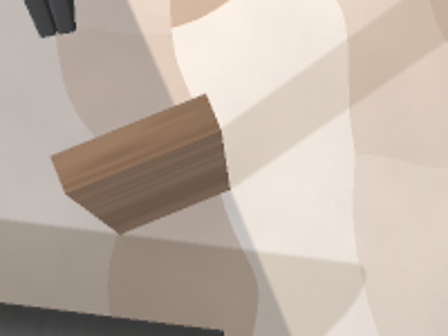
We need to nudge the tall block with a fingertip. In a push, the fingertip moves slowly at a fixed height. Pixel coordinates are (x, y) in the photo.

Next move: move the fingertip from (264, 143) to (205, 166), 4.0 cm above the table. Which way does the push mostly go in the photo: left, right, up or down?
left

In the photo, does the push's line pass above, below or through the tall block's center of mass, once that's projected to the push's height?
Through it

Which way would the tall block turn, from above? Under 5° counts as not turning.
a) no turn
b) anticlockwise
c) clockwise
a
